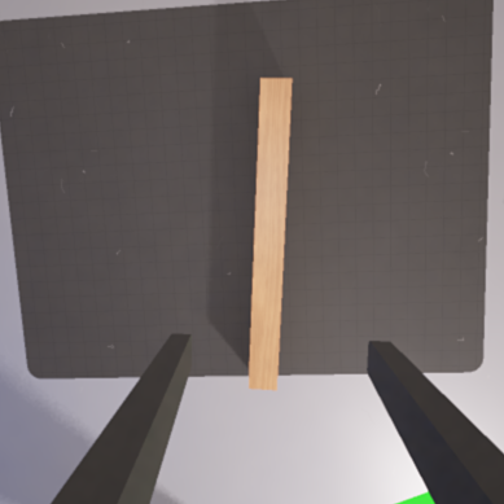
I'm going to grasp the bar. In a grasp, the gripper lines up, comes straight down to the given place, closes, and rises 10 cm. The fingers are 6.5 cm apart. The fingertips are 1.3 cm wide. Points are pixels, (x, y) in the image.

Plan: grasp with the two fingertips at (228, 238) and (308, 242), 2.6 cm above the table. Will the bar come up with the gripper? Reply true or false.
true
